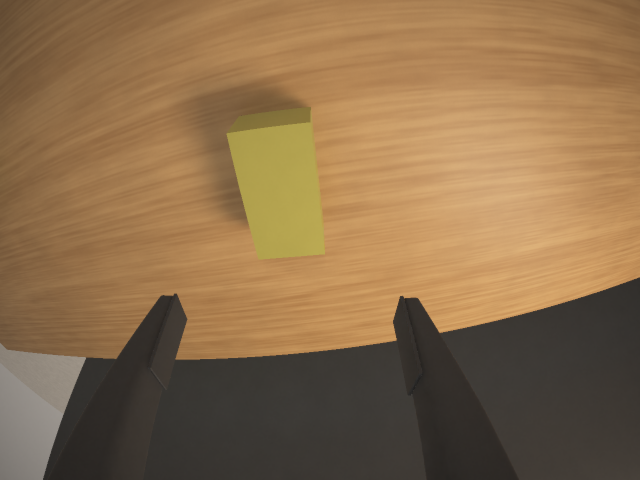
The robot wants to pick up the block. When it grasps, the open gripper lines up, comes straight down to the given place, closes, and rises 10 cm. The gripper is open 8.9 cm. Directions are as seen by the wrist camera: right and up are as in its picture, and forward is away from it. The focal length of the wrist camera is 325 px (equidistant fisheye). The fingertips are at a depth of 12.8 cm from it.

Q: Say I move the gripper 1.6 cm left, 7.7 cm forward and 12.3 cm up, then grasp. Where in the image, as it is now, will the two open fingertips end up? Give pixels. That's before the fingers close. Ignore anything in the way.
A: (213, 102) and (342, 99)

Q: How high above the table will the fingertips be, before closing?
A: 1.8 cm

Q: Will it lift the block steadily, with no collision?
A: No.
